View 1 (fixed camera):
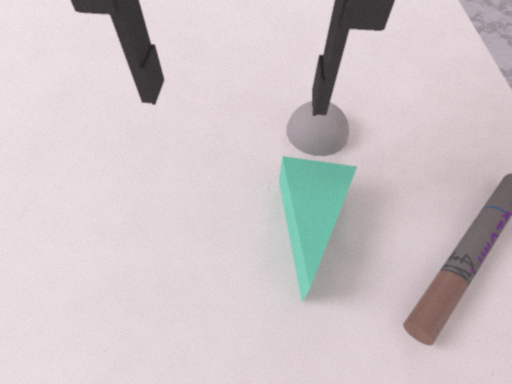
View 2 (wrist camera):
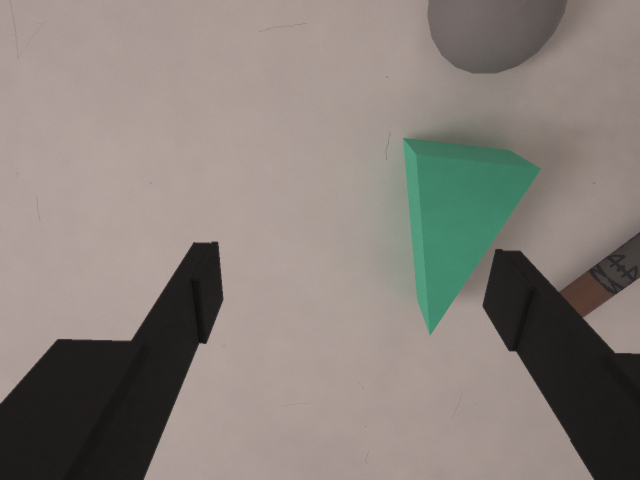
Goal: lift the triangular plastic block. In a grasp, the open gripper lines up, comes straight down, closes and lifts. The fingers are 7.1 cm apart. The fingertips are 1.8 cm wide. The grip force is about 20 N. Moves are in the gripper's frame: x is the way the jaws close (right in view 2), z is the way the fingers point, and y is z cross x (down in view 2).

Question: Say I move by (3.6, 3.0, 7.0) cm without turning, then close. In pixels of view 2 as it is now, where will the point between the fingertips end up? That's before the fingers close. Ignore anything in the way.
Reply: (419, 254)

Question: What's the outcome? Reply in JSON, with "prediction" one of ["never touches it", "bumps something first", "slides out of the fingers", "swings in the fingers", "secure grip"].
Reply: {"prediction": "secure grip"}
